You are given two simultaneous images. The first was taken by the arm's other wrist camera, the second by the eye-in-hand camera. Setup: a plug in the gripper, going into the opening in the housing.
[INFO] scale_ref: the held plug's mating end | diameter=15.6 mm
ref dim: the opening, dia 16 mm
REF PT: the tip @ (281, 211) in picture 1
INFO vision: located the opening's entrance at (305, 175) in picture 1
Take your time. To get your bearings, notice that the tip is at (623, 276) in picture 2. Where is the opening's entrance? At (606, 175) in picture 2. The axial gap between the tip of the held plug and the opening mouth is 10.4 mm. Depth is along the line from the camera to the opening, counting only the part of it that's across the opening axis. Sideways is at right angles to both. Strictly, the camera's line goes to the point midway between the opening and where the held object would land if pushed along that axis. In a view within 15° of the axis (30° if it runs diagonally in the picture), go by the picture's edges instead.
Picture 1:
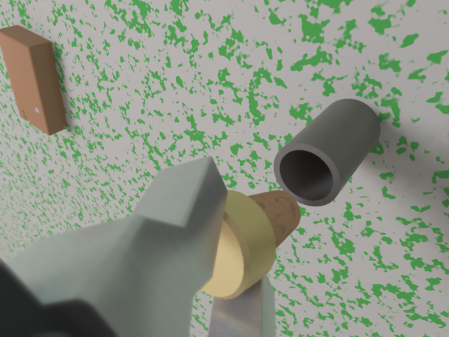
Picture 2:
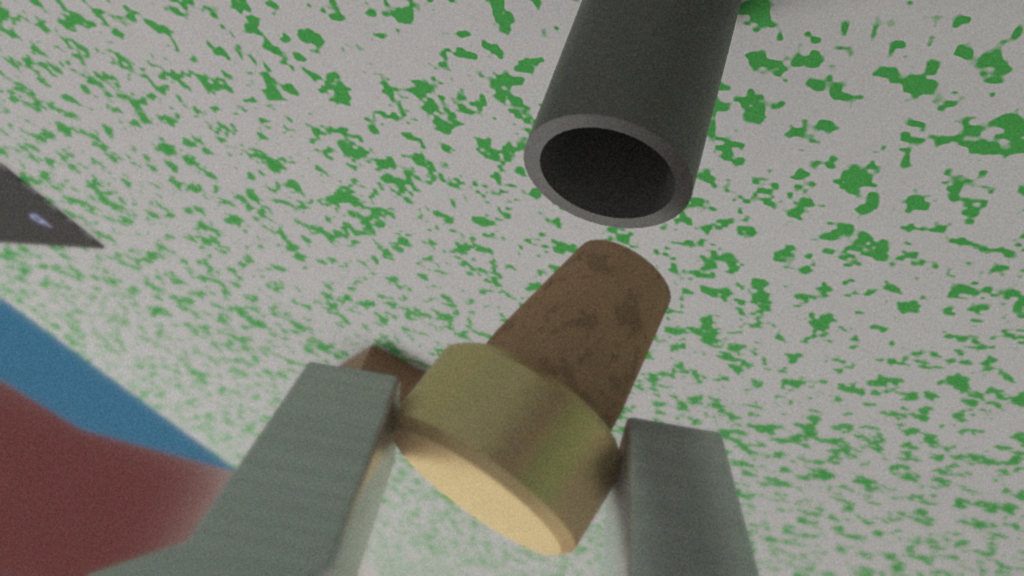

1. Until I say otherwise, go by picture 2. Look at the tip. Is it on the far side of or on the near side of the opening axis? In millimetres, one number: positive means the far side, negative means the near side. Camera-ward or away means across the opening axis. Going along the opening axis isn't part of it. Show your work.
Picture 2: tip at (623, 276), opening at (606, 175)
Picture 1: tip at (281, 211), opening at (305, 175)
Let g be the gap along the axis, d the offset away from picture 2's camera, and s the offset to the right in picture 2
s ≈ 5.2 mm
In picture 2 it looks 10.1 mm out along the axis: 0.8 g + 0.61 d - 0.02 s = 10.1
In picture 1 it looks 1.6 mm across the axis (right is positive): -0.68 d + 0.73 s = 1.6
Solving: g = 10.3 mm, d = 3.2 mm
Final answer: 3.2
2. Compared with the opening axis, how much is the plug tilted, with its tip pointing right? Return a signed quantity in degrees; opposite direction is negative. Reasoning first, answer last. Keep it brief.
Tip at (623, 276)
20 mm back along its center line: (526, 418)
If it were straight, that would be at (576, 441)
The difference has a component of 54.7 px left
At about 9.92 px/mm, that's 54.7 / 9.92 = 5.5 mm
Its tail end leans asin(5.5 / 20) = 16° that way, so its tip points right
Final answer: 16
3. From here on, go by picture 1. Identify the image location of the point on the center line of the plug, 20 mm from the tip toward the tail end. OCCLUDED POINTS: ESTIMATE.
(234, 236)
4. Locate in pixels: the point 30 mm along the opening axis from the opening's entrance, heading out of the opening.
(245, 241)
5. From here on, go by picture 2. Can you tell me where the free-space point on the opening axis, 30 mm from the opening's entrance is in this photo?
(530, 410)
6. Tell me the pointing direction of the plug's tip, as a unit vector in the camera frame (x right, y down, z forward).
[0.55, -0.73, 0.41]
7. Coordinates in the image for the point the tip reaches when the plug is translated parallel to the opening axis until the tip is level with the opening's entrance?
(644, 204)
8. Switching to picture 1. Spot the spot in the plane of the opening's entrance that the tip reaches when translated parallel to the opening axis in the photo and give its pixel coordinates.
(298, 191)
